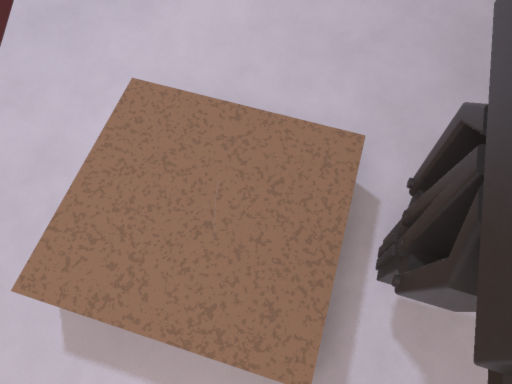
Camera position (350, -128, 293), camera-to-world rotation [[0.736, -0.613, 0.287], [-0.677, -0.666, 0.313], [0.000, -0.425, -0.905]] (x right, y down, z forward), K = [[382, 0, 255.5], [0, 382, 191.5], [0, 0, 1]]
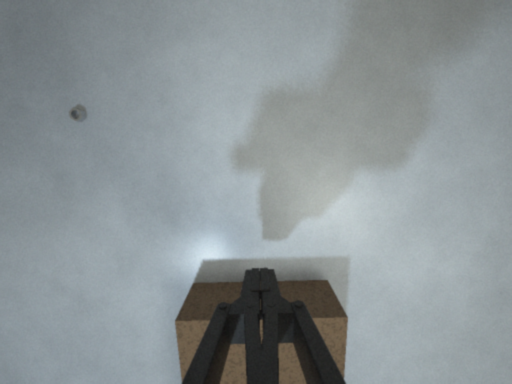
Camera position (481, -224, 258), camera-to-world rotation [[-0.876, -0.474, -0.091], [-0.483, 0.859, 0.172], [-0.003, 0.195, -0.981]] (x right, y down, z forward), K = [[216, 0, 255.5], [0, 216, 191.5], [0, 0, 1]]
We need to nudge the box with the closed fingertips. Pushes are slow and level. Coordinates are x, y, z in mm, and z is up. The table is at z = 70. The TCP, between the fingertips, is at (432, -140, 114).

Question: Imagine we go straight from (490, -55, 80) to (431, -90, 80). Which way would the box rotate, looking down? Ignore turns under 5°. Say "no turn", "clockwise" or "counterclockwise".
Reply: clockwise
